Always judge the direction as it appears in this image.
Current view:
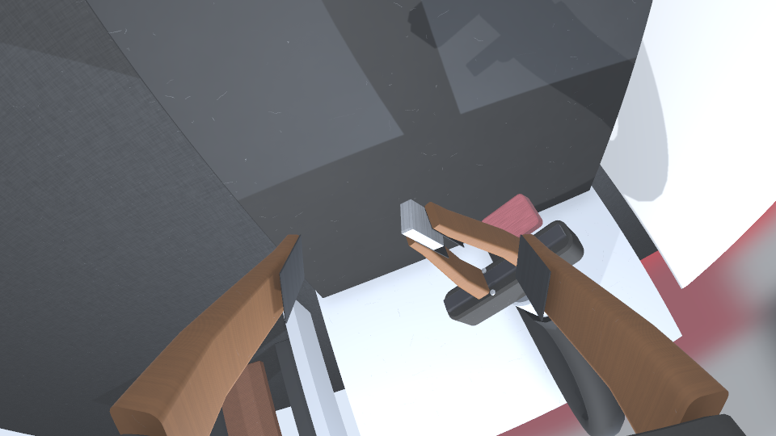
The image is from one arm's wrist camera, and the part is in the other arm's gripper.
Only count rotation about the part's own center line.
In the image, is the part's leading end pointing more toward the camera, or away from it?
Toward
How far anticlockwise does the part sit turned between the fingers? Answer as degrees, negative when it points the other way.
-15
